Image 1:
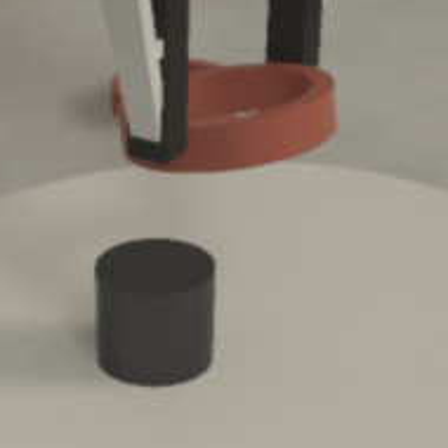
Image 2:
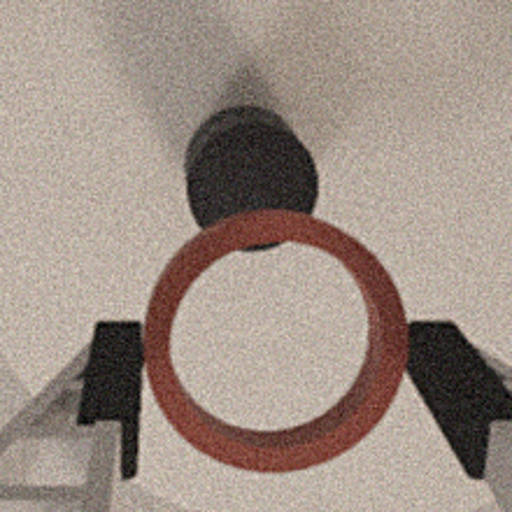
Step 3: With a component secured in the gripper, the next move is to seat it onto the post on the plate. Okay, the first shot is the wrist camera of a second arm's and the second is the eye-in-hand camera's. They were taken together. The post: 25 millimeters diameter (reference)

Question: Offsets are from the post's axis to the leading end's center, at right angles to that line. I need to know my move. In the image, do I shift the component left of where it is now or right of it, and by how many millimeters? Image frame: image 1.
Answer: Left of it, 14.0 mm

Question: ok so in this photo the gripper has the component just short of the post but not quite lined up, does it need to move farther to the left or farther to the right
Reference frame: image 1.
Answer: farther to the left
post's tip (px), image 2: (252,189)
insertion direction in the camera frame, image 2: [0.00, -0.33, 0.94]

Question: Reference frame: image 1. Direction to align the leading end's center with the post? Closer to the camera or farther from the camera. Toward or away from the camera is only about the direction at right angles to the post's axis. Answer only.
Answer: farther
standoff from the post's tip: 31.2 mm

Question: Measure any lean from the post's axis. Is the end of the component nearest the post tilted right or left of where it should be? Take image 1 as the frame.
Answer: right

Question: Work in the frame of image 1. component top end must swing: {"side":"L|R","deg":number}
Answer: {"side":"R","deg":7}
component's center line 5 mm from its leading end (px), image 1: (226,112)
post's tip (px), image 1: (155,265)
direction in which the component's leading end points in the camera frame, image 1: [0.15, 0.86, 0.48]
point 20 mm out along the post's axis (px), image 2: (263,217)
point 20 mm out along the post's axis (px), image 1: (155,174)
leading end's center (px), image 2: (268,334)
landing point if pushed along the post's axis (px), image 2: (251,271)
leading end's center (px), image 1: (229,138)
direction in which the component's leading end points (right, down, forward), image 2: [-0.03, -0.17, 0.99]
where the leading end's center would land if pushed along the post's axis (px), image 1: (224,285)
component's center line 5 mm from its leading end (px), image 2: (273,341)

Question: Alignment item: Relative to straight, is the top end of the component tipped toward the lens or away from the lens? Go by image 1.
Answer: The top end is tipped 6° away from the lens.

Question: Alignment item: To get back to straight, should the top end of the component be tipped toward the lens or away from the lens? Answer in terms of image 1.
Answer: The top end should be tipped 6° toward the lens.

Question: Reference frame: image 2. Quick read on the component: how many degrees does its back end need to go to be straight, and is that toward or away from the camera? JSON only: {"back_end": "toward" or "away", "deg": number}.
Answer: {"back_end": "away", "deg": 9}

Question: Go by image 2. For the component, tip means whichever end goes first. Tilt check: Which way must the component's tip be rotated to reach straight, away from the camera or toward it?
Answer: The tip must be rotated 9° toward the camera.
